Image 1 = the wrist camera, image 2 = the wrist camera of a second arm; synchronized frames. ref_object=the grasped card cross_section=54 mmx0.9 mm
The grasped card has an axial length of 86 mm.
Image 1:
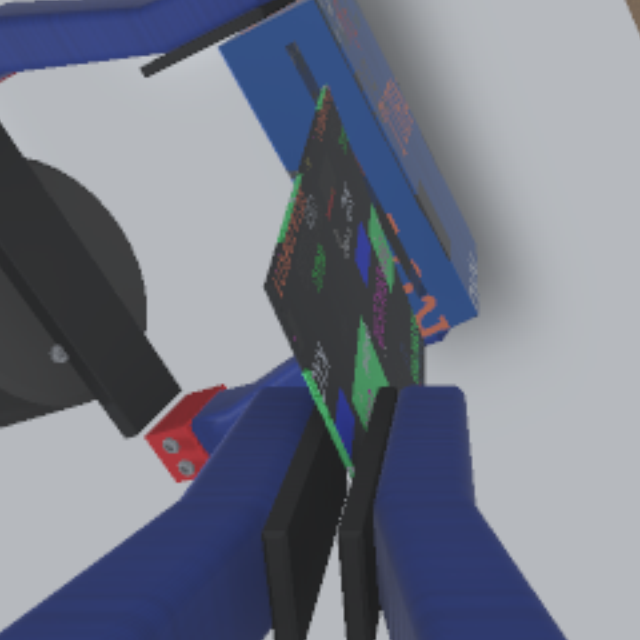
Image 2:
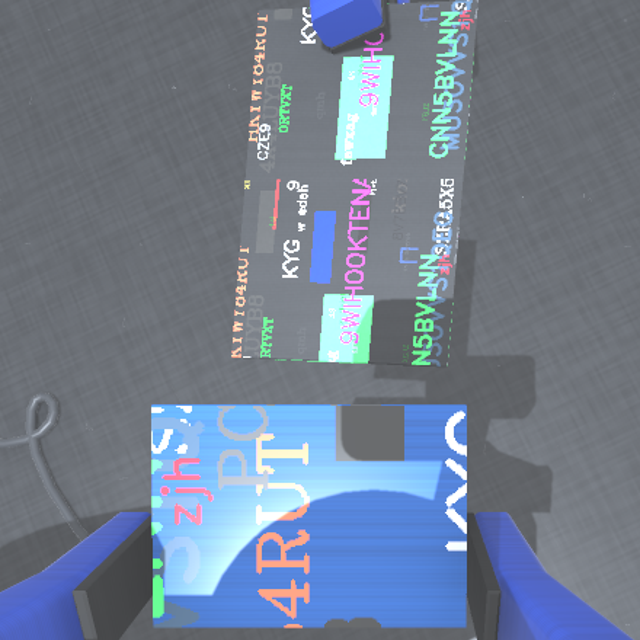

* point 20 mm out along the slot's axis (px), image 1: [350, 205]
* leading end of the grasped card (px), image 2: [336, 362]
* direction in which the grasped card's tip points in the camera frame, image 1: [-0.08, -0.53, 0.85]
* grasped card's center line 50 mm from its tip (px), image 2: [353, 155]
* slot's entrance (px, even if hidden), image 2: [308, 413]
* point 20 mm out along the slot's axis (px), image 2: [308, 330]
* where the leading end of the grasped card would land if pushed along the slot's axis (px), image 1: [382, 204]
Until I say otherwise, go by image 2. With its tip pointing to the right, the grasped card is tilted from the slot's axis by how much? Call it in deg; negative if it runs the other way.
-5
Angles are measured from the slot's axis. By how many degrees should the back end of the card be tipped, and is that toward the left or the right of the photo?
5°, toward the left.
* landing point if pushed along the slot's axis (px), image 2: [336, 414]
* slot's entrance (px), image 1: [360, 177]
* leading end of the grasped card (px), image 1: [377, 223]
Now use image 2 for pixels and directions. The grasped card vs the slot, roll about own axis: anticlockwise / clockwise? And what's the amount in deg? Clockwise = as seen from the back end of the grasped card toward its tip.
clockwise, 8 deg
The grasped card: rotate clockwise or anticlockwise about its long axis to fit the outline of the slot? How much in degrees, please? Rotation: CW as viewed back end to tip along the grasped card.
anticlockwise, 8 deg
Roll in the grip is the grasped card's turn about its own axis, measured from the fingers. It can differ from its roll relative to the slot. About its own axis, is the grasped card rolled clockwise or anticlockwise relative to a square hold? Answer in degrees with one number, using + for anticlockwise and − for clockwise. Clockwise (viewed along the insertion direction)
16
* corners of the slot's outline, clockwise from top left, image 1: [285, 47], [295, 42], [427, 293], [418, 297]
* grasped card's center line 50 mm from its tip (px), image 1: [367, 345]
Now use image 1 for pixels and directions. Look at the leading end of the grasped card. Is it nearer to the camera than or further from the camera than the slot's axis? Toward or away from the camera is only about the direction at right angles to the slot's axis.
further
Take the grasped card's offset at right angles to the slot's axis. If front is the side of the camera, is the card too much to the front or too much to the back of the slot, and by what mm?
Too much to the back, 3.9 mm.
